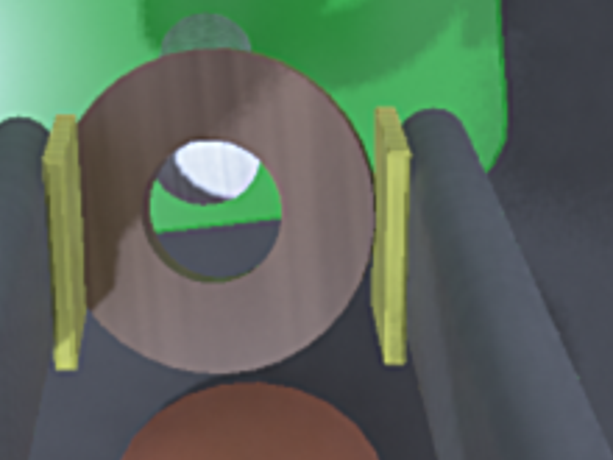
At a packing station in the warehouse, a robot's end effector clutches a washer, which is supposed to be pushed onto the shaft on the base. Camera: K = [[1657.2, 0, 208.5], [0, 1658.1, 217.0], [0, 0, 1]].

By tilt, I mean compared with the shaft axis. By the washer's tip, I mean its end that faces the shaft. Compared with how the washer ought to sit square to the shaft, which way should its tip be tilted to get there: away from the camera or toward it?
Toward it
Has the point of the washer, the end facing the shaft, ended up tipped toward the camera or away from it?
Away from it
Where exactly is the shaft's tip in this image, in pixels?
(204, 153)
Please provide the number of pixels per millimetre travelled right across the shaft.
9.3
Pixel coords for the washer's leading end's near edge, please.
(227, 48)
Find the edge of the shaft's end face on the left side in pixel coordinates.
(148, 153)
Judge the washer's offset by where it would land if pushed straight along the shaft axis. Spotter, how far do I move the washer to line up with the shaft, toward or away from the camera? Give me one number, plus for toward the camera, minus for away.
+3 mm
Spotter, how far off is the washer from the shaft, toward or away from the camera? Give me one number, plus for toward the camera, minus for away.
-3 mm
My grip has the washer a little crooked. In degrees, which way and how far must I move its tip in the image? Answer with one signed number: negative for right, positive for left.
11°
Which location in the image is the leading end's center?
(218, 208)
